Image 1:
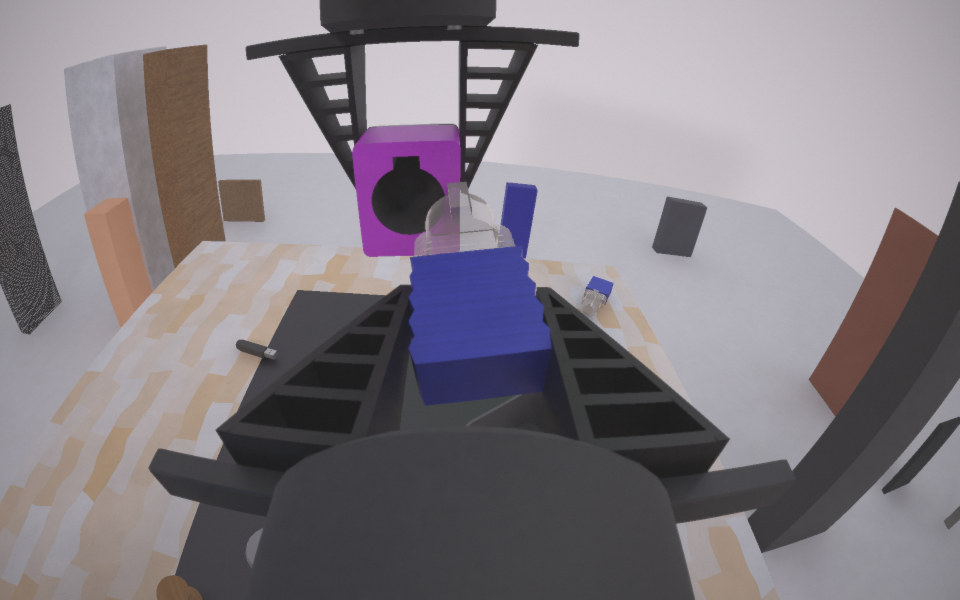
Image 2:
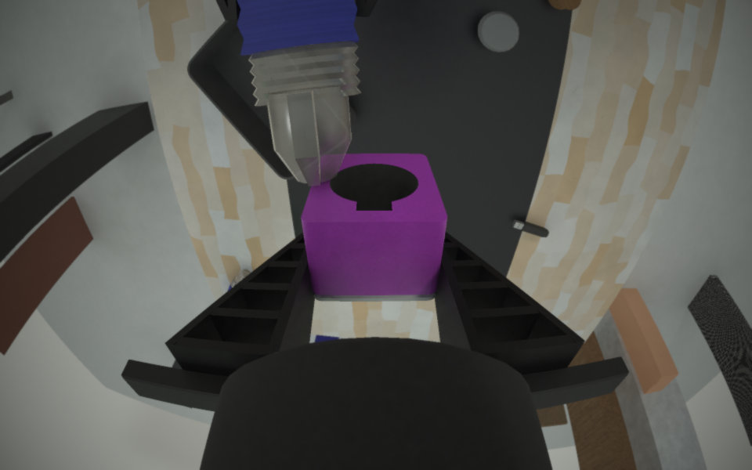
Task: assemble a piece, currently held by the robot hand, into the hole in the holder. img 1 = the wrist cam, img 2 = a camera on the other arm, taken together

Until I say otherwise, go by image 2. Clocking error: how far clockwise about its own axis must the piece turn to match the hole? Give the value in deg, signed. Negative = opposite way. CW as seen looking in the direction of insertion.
4
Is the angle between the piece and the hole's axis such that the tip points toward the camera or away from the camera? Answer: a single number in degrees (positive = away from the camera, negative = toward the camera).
-5
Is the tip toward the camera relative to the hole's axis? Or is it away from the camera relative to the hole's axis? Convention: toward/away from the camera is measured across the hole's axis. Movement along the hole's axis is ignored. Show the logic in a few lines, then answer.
Image 2: tip at (316, 175), hole at (374, 181)
Image 1: tip at (457, 208), hole at (408, 201)
Let g be the gap along the axis, d the offset away from image 2's camera, and s the offset to the right in image 2
s ≈ -18.0 mm
In image 2 it looks 2.0 mm out along the axis: 0.9 g + 0.44 d + 0.04 s = 2.0
In image 1 it looks -1.1 mm out along the axis: 0.39 g + 0.87 d + 0.3 s = -1.1
Solving: g = 0.8 mm, d = 4.6 mm
So: Away
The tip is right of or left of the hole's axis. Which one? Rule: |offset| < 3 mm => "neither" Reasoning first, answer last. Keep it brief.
Tip at (316, 175), hole at (374, 181)
Gap along the axis ≈ 0.8 mm
Pushed straight in, it lands at (316, 177)
Its miss has a component of 57.0 px left
Scale that way ≈ 3.17 px/mm
Offset = 57.0 / 3.17 = 18.0 mm
So: Left
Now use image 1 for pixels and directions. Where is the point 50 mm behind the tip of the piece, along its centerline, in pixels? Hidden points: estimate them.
(471, 294)
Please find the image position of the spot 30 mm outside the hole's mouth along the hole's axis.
(400, 238)
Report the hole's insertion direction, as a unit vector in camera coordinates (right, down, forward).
[-0.07, -0.58, 0.81]
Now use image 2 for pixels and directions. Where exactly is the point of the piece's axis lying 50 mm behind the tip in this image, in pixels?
(299, 16)
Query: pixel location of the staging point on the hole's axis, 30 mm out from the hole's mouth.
(373, 85)
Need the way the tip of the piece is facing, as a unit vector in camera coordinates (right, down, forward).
[0.05, 0.86, 0.51]
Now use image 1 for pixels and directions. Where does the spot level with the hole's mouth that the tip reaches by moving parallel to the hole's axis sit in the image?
(457, 207)
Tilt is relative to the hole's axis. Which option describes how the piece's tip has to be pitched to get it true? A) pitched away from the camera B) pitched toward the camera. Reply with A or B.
A
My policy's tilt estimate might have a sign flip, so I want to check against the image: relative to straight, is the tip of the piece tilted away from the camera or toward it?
The tip is tilted toward the camera.
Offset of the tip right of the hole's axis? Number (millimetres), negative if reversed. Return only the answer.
18.5
